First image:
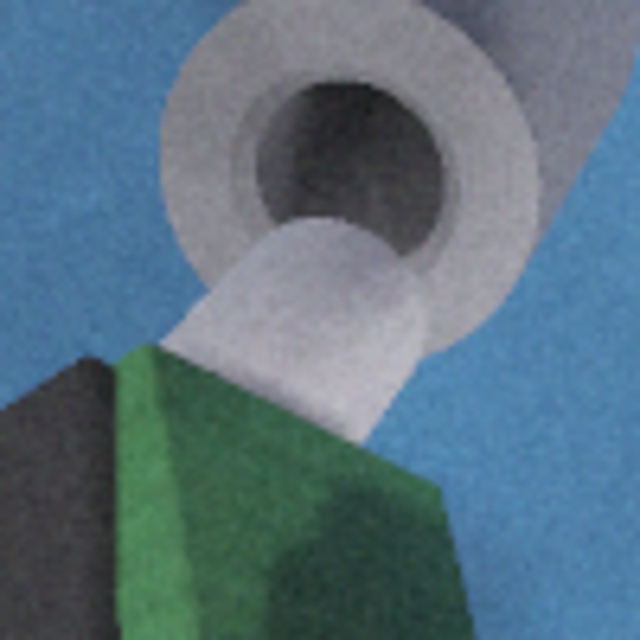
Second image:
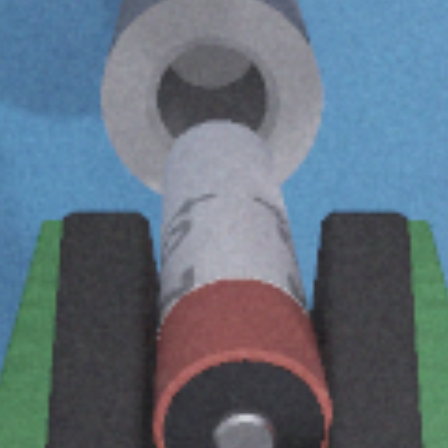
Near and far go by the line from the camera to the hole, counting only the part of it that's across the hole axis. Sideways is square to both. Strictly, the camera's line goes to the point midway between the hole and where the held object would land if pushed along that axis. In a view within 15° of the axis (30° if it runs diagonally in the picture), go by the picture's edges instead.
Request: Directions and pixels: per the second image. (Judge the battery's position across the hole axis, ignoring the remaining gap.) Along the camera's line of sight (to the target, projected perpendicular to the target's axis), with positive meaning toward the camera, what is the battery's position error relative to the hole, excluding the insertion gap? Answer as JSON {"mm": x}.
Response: {"mm": -4}

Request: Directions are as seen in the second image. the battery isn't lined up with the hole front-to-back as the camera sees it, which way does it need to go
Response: forward, toward the camera

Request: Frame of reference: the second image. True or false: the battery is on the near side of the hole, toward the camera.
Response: False

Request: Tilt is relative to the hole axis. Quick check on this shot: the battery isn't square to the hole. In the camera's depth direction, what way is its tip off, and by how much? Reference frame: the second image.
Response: Away from the camera, 3°
